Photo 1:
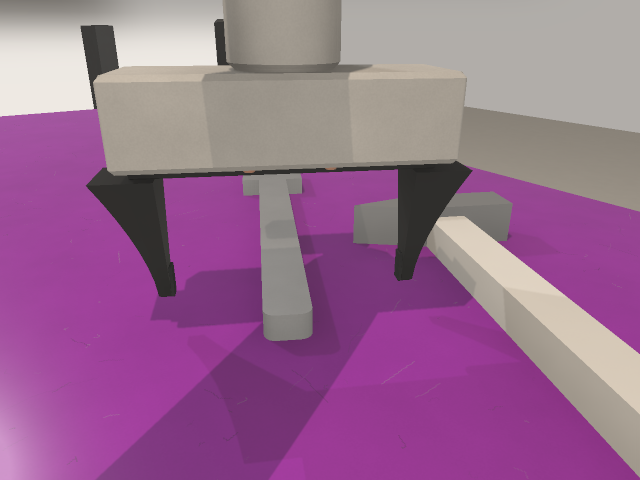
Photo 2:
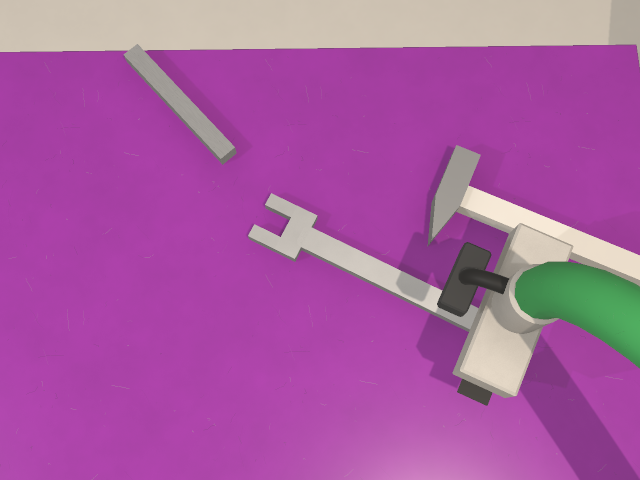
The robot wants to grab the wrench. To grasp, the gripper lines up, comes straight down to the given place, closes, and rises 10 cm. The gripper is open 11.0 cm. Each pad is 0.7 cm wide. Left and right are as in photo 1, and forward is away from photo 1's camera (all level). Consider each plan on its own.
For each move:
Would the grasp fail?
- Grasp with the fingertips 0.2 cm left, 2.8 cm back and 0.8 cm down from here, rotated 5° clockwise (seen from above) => Yes.
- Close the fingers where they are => Yes.
